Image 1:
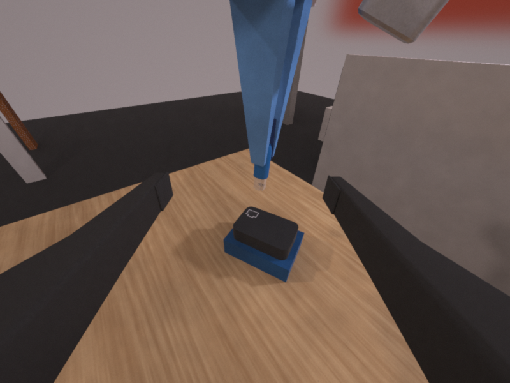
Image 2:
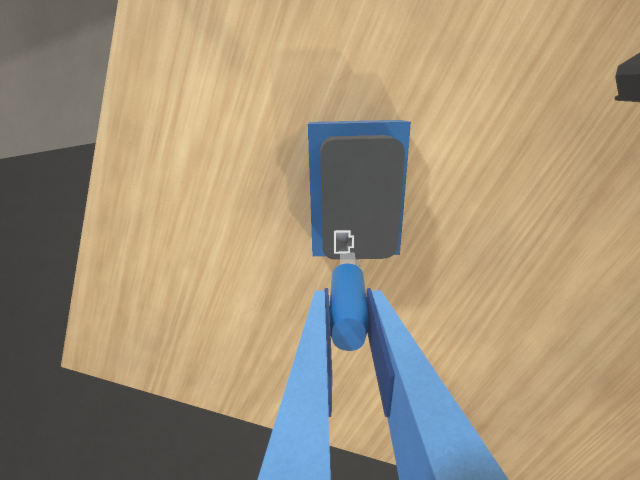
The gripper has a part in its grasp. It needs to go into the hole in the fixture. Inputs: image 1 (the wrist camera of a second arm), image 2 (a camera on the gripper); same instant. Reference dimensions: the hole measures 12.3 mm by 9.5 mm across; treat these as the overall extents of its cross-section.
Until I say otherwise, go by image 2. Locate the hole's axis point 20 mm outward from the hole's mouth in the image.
[344, 257]
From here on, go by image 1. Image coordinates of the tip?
[259, 187]
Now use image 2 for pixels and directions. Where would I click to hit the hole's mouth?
[342, 242]
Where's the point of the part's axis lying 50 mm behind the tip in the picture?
[348, 334]
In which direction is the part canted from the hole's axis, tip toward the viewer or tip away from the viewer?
Away
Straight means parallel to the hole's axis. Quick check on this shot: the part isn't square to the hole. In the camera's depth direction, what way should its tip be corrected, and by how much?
Toward the camera, 1.8°
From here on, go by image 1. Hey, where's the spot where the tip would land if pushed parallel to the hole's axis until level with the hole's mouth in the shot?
[257, 215]
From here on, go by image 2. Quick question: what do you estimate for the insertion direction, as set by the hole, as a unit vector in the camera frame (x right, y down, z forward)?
[0.00, -0.39, 0.92]
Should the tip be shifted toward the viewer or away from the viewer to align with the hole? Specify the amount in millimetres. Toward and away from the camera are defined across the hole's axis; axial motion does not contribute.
Away, 7.3 mm
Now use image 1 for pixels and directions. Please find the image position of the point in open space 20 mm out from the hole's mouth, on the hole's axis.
[252, 201]
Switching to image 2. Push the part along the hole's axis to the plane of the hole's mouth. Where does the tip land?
[341, 230]
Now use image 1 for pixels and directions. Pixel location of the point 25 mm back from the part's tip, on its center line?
[261, 167]
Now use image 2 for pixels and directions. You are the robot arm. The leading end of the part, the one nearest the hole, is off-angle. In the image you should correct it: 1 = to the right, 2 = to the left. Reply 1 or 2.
2
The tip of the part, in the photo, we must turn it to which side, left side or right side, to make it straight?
left
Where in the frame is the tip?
[347, 263]
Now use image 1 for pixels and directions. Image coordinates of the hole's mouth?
[252, 213]
